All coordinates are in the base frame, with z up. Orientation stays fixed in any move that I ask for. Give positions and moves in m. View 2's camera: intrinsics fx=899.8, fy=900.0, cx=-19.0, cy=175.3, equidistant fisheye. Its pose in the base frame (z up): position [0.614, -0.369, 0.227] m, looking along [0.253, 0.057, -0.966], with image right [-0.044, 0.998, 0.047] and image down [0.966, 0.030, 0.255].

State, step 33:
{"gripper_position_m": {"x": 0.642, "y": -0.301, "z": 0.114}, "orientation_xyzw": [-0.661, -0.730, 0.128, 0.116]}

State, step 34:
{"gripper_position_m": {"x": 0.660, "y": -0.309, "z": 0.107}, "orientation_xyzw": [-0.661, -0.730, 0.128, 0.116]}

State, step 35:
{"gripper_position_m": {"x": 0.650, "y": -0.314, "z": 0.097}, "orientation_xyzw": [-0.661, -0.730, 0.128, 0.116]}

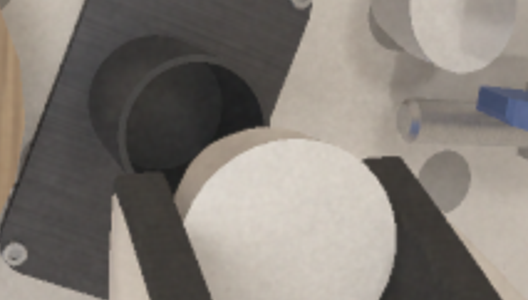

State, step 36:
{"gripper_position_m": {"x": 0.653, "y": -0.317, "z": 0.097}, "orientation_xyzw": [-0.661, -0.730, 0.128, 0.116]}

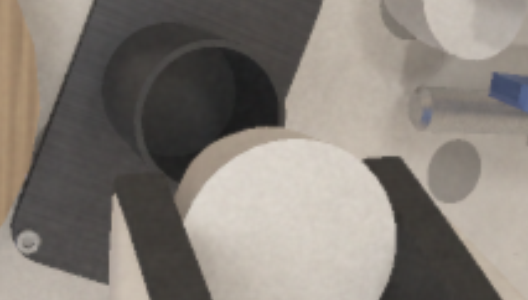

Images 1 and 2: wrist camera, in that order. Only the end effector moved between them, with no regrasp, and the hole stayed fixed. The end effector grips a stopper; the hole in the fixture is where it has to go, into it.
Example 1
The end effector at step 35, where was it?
{"x": 0.650, "y": -0.314, "z": 0.097}

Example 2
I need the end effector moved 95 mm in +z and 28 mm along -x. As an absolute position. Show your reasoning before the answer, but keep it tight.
Now at {"x": 0.653, "y": -0.317, "z": 0.097}
Move by {"x": -0.028, "y": 0.000, "z": 0.095}
x: 0.653 - 0.028 = 0.625
y: -0.317 + 0.000 = -0.317
z: 0.097 + 0.095 = 0.192
=> {"x": 0.625, "y": -0.317, "z": 0.192}
